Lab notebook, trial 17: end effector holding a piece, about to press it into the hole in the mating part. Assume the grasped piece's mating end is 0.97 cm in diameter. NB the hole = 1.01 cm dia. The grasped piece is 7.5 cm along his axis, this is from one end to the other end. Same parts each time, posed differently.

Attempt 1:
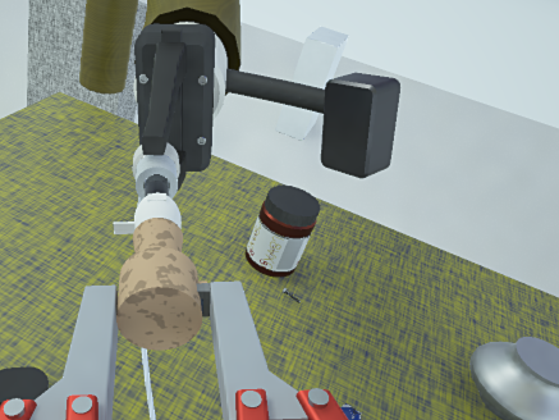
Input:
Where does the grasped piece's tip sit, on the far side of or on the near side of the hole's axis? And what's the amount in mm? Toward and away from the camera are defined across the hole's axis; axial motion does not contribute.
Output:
0.1 mm to the near side
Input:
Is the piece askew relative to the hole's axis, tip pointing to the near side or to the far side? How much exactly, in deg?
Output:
0°
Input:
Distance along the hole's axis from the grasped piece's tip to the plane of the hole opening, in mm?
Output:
4.0 mm

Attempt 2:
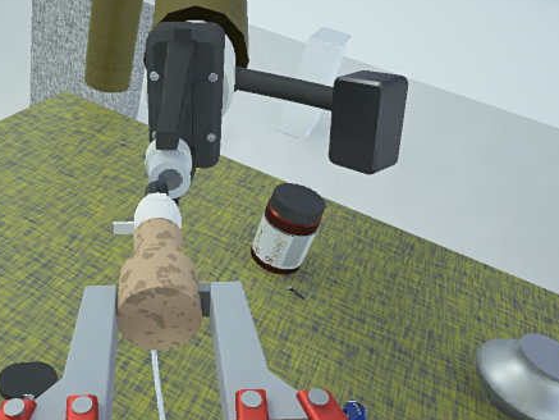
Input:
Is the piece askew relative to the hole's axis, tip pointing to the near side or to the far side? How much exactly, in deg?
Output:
0°
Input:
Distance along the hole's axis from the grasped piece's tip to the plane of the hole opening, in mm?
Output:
8.2 mm

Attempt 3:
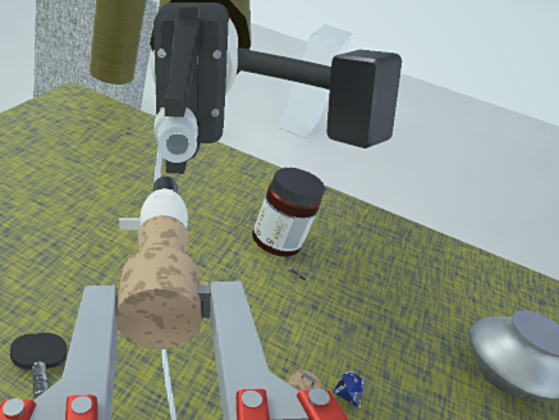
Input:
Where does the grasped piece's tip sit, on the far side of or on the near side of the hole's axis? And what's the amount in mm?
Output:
2.7 mm to the far side
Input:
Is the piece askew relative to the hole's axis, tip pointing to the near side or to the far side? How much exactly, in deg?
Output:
2° to the near side
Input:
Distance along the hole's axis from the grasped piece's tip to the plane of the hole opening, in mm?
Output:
32.0 mm

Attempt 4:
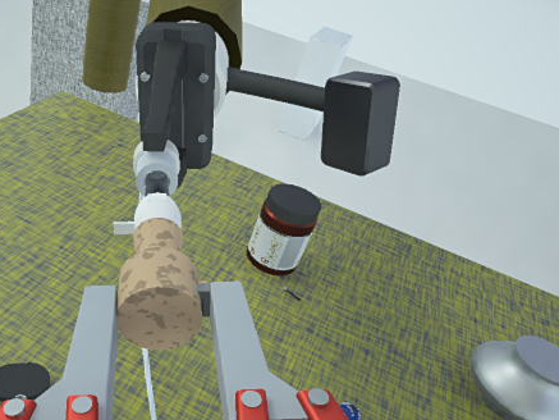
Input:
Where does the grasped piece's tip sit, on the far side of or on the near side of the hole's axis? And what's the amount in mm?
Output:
0.0 mm
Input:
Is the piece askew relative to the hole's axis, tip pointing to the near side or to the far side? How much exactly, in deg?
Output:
0°
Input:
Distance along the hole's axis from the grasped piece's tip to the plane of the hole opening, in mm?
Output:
7.2 mm

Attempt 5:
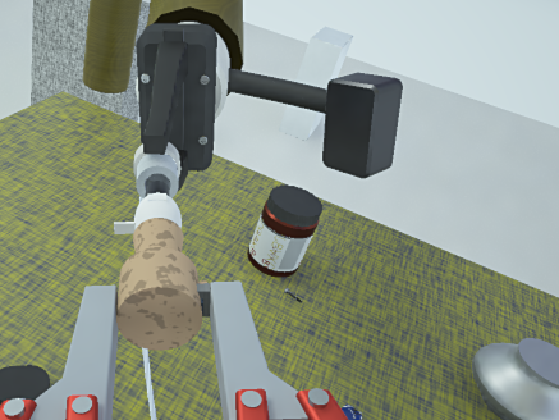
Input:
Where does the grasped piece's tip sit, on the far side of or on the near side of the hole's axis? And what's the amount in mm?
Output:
0.0 mm
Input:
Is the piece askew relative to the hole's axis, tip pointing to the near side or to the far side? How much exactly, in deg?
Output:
0°
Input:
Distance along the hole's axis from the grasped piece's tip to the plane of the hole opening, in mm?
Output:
4.6 mm

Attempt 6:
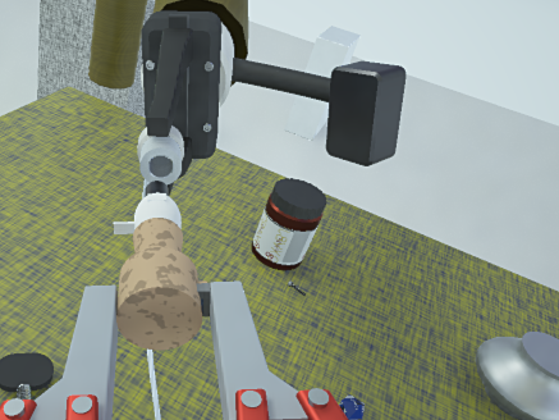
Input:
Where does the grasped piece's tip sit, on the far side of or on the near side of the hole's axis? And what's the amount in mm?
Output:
5.0 mm to the far side
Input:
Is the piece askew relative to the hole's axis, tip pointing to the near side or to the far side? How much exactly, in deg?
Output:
0°
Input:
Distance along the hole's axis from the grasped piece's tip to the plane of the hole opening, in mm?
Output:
10.9 mm

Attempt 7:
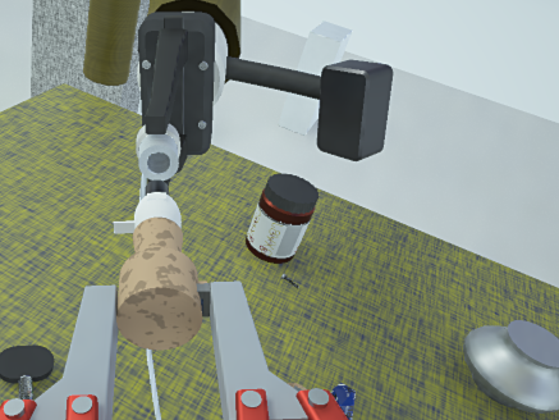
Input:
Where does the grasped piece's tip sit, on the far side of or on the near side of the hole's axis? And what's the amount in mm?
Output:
1.0 mm to the far side
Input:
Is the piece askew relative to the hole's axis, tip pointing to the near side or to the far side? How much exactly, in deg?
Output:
0°
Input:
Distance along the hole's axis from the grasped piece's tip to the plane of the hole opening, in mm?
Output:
20.8 mm

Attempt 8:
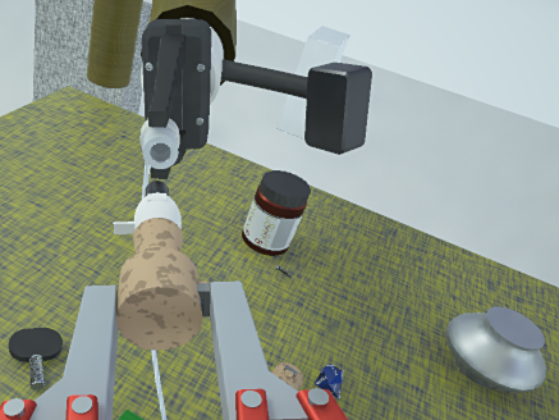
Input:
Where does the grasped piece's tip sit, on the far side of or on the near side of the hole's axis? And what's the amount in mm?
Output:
7.8 mm to the near side
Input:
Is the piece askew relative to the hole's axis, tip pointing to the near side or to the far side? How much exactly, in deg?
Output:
0°
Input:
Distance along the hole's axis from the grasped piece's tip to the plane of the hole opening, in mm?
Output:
50.9 mm
